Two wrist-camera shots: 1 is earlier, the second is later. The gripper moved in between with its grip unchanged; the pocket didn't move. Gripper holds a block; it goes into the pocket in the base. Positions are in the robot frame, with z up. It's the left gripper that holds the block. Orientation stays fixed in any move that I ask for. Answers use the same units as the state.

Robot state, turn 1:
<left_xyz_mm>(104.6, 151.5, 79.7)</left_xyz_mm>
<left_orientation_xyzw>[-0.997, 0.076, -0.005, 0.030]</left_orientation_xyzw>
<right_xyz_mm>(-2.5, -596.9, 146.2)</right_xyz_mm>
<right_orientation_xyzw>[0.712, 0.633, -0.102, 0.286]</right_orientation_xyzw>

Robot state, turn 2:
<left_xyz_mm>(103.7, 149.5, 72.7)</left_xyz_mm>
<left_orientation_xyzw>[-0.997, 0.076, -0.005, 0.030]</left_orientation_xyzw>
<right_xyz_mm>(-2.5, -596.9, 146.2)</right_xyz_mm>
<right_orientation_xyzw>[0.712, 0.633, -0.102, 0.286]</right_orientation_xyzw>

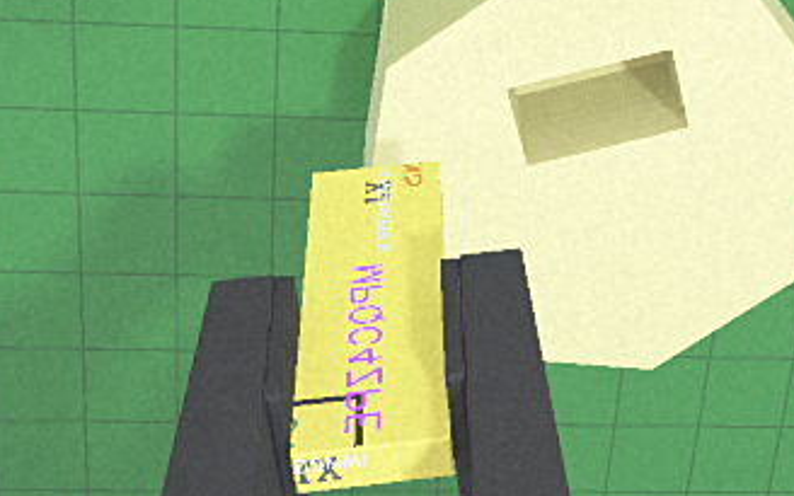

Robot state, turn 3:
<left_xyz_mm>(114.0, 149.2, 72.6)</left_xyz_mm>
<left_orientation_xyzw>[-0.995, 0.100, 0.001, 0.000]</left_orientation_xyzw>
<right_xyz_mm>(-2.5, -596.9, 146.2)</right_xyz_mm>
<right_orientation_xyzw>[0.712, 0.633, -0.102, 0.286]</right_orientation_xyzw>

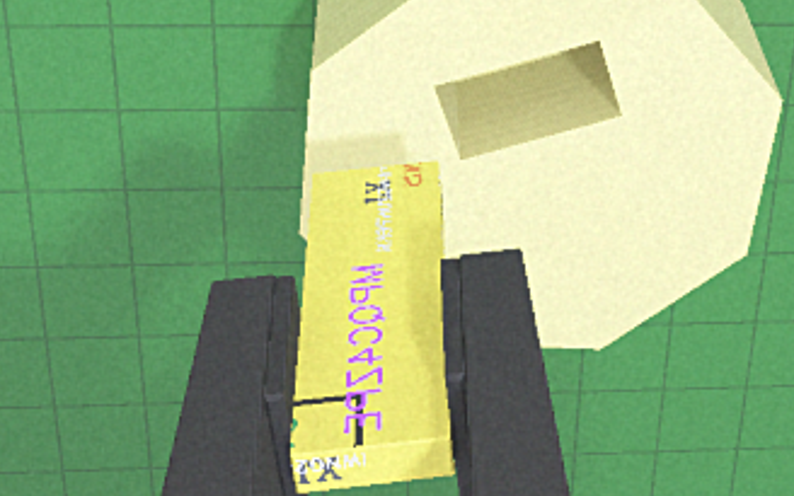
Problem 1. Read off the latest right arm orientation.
[0.712, 0.633, -0.102, 0.286]

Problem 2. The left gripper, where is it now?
(114.0, 149.2, 72.6)
